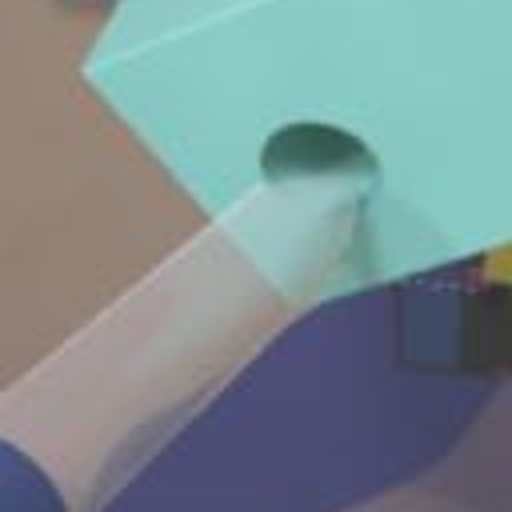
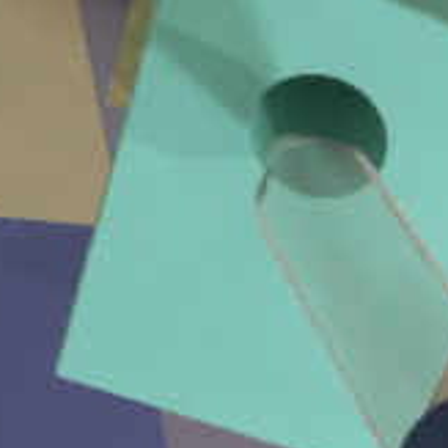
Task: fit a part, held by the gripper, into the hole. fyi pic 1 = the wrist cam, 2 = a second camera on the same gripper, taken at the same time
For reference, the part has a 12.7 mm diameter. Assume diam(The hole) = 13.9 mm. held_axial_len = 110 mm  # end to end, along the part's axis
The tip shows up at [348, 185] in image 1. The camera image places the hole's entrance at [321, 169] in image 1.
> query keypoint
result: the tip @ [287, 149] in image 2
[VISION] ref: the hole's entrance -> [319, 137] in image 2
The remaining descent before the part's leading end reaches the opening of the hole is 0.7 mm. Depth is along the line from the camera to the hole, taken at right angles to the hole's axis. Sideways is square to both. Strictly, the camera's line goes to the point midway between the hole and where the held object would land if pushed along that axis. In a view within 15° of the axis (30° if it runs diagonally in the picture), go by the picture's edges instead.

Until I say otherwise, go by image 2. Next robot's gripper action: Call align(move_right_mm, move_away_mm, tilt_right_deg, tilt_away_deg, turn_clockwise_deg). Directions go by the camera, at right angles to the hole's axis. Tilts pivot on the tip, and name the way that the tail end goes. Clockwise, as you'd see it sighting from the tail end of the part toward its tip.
align(3.0, -1.6, -19, 8, 0)
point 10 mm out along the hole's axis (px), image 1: [301, 230]
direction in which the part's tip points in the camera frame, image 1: [0.36, -0.49, 0.79]
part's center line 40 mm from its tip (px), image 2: [413, 359]
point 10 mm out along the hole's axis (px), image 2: [311, 192]
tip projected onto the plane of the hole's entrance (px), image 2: [287, 145]
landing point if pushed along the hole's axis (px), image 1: [349, 180]
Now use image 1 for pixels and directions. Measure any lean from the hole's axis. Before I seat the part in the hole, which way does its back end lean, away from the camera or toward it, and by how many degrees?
Toward the camera, by 4 degrees.
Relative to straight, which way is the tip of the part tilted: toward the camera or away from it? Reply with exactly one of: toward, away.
away
